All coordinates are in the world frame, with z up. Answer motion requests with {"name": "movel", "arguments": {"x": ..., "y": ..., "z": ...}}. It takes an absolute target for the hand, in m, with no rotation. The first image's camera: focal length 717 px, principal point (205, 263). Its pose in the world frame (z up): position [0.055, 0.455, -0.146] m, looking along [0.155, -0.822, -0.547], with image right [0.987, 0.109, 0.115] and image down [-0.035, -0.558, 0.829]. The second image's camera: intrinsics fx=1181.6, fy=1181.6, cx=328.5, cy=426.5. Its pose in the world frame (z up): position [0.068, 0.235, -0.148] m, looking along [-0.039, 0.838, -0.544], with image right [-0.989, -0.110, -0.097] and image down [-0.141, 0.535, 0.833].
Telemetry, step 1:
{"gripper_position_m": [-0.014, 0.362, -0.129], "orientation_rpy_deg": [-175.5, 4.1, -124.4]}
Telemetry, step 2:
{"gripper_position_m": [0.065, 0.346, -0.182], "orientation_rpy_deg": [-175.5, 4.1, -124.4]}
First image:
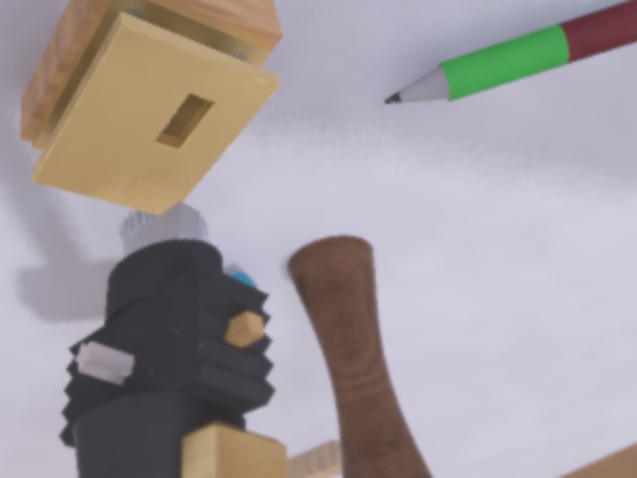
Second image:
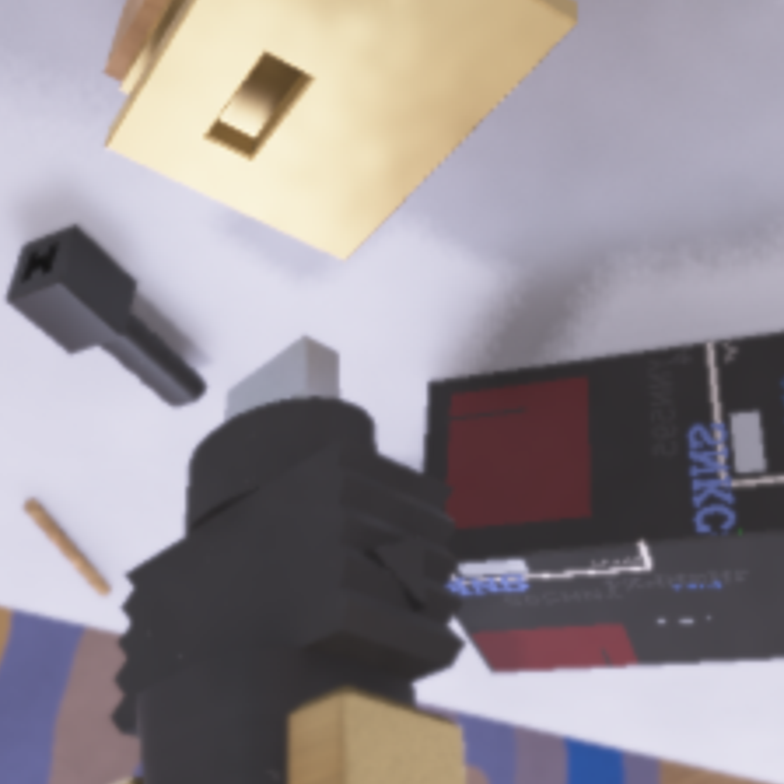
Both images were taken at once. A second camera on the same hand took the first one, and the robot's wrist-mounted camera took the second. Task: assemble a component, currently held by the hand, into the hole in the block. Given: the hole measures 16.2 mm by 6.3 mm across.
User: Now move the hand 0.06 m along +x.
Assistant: {"name": "movel", "arguments": {"x": 0.125, "y": 0.346, "z": -0.182}}
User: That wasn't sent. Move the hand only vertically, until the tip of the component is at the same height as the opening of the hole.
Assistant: {"name": "movel", "arguments": {"x": 0.065, "y": 0.346, "z": -0.216}}
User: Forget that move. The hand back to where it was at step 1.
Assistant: {"name": "movel", "arguments": {"x": -0.014, "y": 0.362, "z": -0.129}}
